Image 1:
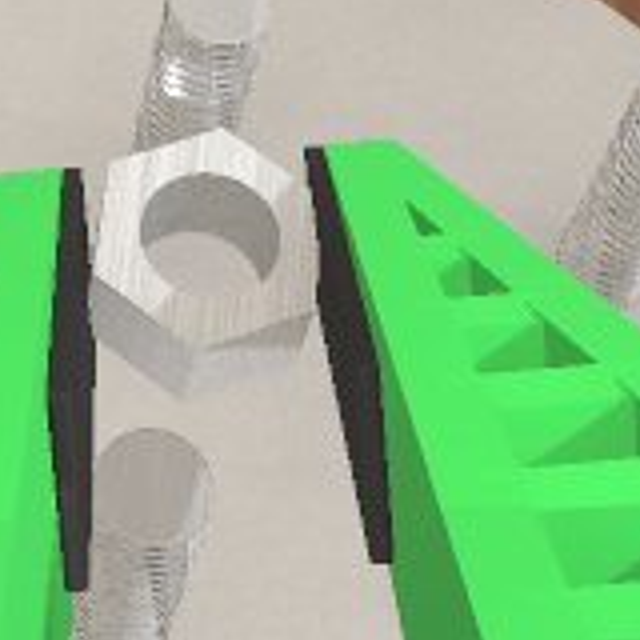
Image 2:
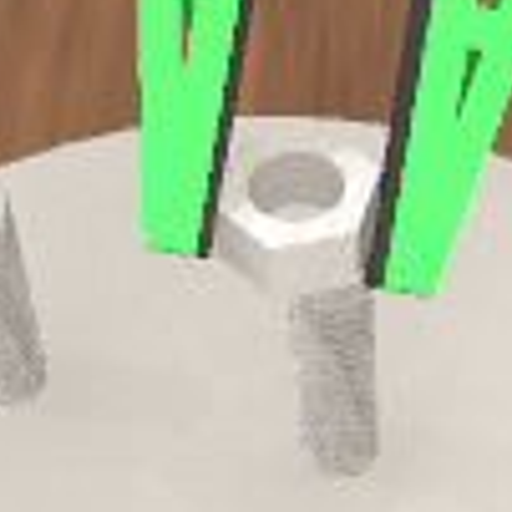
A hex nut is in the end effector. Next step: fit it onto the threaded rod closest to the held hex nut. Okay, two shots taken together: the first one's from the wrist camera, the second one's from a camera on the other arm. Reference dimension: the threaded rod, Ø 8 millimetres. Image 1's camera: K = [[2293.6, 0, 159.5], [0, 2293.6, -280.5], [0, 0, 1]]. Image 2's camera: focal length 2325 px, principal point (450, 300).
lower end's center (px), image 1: (195, 292)
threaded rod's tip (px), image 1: (153, 485)
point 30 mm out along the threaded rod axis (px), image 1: (229, 235)
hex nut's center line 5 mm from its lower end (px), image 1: (206, 250)
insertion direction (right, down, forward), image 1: [-0.13, 0.68, 0.72]
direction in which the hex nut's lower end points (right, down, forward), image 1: [-0.12, 0.68, 0.73]
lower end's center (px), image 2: (299, 240)
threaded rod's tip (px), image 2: (328, 277)
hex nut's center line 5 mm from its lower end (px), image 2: (297, 200)
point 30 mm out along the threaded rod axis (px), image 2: (311, 39)
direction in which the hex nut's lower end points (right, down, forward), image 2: [-0.01, 0.65, 0.76]
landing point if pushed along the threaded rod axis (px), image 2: (307, 330)
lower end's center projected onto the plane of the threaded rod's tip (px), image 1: (167, 388)
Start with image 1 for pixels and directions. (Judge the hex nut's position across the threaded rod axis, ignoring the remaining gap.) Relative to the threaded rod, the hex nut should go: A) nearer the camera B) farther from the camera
A
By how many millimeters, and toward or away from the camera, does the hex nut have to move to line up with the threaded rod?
6.5 mm toward the camera.
